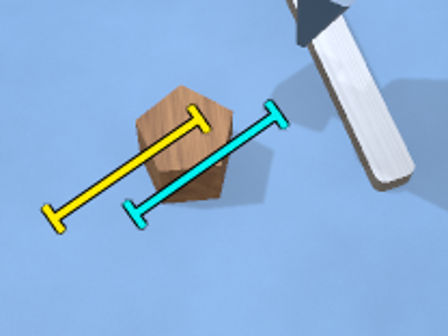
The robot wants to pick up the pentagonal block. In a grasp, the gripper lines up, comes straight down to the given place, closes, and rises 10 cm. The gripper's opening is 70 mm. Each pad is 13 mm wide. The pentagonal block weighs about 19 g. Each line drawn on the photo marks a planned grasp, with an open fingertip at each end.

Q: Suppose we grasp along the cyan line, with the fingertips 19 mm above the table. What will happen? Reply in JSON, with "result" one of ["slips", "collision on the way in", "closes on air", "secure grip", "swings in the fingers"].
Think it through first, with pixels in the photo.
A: Open fingertips: (134, 214) and (276, 114)
Way in: clear.
The fingers overlap it by 15 mm from their tips.
Width at the pads: 37 mm
Once gripped, the pads press on it head-on.
Weight: about 19 g
Center of mass: (186, 148), 11 mm horizontally from the middle of where it's gripped
The pads can hold that.
Answer: {"result": "secure grip"}
